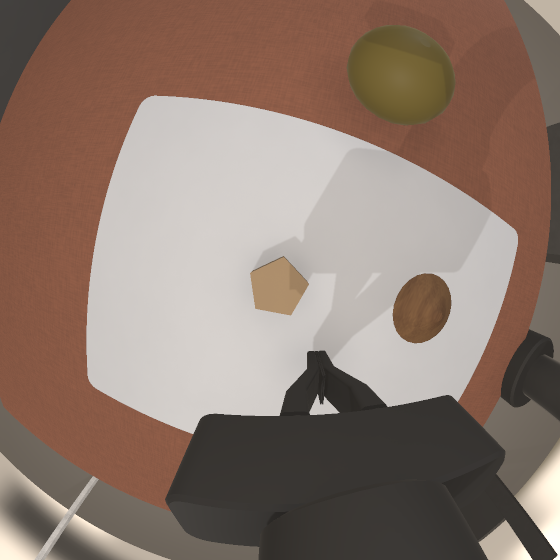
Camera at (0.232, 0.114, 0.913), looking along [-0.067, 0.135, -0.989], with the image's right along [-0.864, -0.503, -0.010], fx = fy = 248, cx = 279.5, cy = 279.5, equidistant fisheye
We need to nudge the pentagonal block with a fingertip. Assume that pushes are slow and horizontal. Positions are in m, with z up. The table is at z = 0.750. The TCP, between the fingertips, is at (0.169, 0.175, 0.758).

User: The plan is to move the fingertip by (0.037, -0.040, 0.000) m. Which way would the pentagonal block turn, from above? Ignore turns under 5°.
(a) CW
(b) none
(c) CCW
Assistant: c

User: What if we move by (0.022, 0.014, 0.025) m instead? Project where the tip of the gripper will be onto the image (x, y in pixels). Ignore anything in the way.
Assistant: (277, 385)
